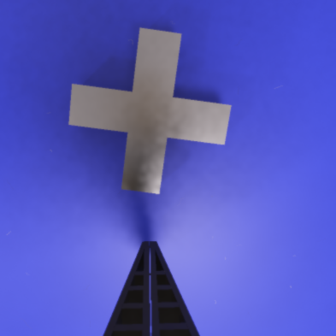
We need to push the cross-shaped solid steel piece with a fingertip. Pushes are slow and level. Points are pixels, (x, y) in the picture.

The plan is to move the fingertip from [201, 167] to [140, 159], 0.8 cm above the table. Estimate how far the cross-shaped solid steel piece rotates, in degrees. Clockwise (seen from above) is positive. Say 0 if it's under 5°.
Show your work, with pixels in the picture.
In the picture, it goes mostly left.
The center of mass is at [149, 114].
The push's line passes below the center of mass.
Pushing left, below the center of mass, turns it clockwise.
Answer: 22
